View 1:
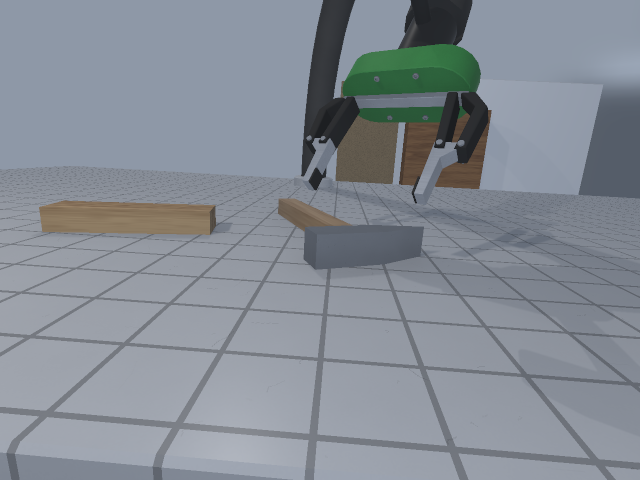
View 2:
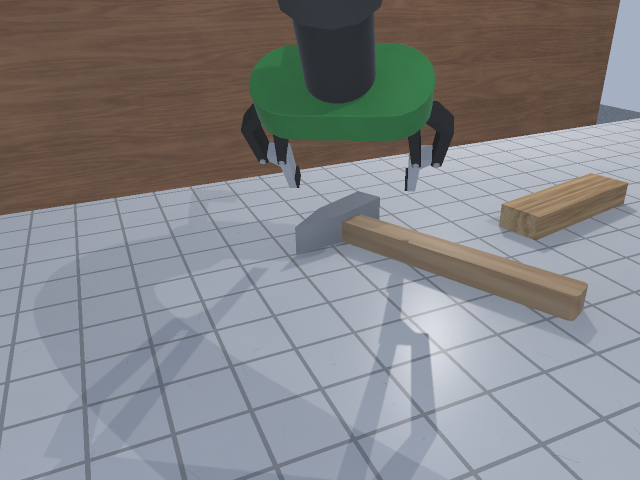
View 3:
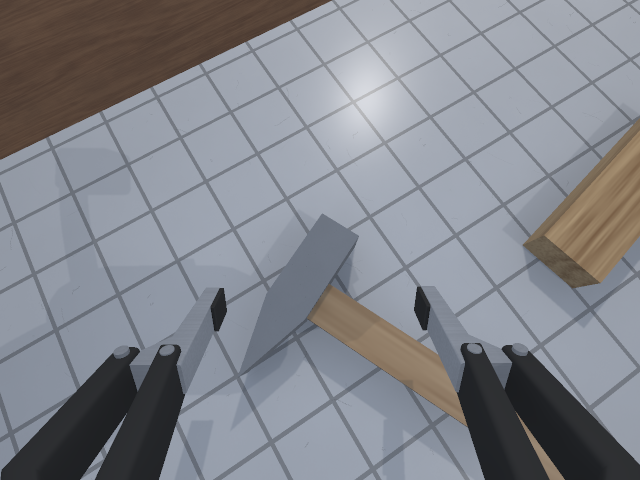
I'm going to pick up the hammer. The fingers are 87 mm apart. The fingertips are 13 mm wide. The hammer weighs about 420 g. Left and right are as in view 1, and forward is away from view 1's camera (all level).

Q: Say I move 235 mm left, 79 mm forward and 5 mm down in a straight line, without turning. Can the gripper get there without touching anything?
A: Yes
